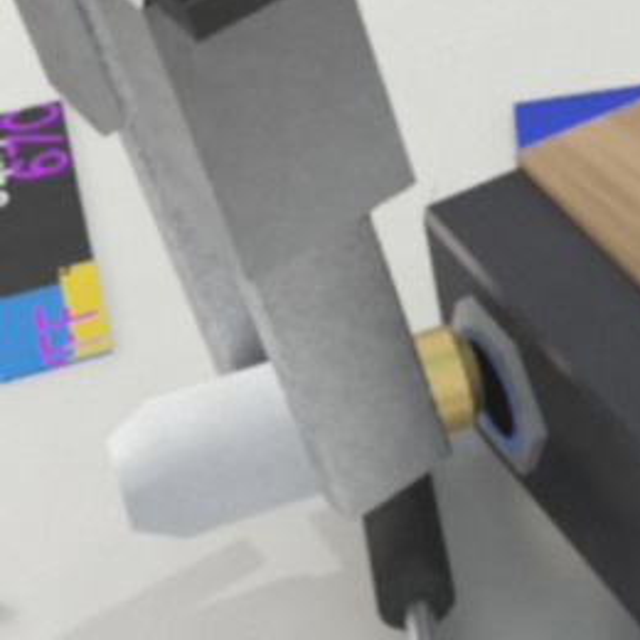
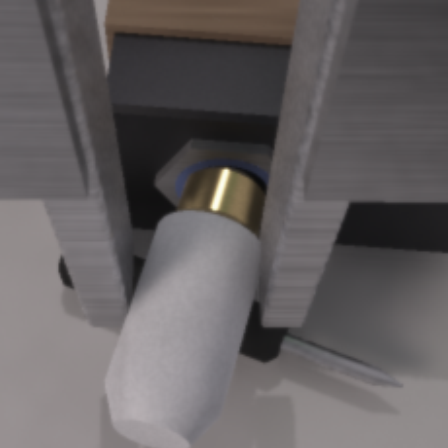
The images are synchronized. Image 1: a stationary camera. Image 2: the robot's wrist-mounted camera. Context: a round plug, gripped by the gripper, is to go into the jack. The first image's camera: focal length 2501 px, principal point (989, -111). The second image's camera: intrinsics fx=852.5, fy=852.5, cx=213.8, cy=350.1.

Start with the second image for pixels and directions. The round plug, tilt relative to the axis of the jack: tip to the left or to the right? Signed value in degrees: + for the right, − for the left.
+11
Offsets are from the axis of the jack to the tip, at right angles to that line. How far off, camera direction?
5 mm too close to the camera.
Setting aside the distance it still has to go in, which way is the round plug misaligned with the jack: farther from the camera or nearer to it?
Nearer
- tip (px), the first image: (473, 370)
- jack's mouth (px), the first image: (489, 388)
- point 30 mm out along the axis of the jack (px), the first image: (310, 472)
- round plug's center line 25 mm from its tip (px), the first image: (313, 422)
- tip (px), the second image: (229, 184)
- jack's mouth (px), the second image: (226, 190)
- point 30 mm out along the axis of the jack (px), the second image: (215, 322)
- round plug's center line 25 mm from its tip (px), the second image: (195, 293)
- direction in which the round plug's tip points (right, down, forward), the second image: [0.26, -0.88, 0.39]
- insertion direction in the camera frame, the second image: [0.07, -0.91, 0.40]
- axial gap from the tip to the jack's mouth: 2 mm
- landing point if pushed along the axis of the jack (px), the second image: (229, 175)
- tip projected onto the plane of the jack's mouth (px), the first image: (486, 364)
